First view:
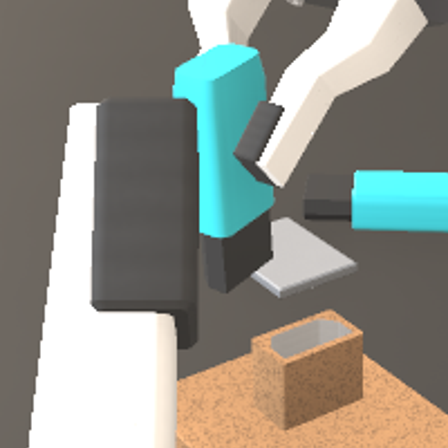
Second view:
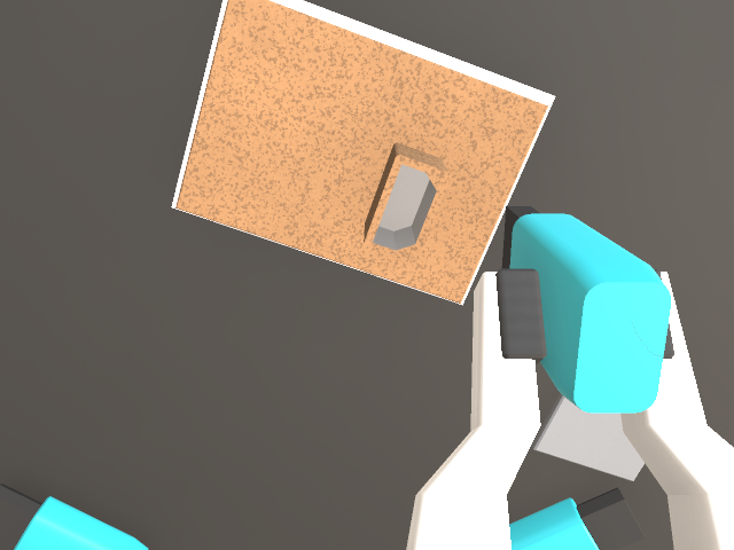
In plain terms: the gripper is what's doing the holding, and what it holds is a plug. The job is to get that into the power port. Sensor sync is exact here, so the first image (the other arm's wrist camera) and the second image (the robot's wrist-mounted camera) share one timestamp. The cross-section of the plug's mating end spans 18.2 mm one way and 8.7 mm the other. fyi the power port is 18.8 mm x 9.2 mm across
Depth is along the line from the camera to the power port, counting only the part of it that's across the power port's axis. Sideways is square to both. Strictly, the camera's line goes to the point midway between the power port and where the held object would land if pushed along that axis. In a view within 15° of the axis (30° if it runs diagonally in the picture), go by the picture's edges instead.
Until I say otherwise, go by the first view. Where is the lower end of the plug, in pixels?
(235, 271)
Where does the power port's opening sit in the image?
(307, 336)
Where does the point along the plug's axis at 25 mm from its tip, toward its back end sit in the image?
(227, 178)
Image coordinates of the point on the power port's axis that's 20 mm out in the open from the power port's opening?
(306, 257)
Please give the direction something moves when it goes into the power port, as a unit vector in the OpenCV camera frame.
[0.03, 0.92, 0.40]
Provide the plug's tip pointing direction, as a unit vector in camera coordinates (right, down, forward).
[0.08, 0.90, 0.43]
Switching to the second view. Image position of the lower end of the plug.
(523, 247)
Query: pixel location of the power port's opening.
(406, 211)
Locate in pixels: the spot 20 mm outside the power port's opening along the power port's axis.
(411, 237)
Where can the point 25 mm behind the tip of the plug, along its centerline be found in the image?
(556, 282)
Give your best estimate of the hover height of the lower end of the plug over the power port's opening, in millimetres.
5.5
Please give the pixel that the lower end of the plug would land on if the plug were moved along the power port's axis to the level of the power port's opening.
(517, 239)
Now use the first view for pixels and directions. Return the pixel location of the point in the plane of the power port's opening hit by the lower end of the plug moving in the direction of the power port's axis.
(236, 291)
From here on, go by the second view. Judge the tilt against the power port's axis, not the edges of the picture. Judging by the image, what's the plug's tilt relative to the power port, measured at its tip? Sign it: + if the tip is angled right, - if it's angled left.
-2.2°
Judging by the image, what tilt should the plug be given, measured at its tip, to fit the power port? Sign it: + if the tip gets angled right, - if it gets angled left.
2.2°
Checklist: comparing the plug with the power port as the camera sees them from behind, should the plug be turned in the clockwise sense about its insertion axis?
Yes
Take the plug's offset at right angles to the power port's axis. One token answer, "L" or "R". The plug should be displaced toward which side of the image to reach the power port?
L
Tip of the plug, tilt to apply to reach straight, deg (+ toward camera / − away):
2.8°
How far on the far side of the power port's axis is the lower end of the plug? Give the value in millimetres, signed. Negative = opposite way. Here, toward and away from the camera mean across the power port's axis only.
17.3
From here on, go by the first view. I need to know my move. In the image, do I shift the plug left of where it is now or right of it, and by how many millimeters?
Right of it, 16.1 mm
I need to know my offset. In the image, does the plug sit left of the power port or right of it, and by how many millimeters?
Left of it, 16.1 mm
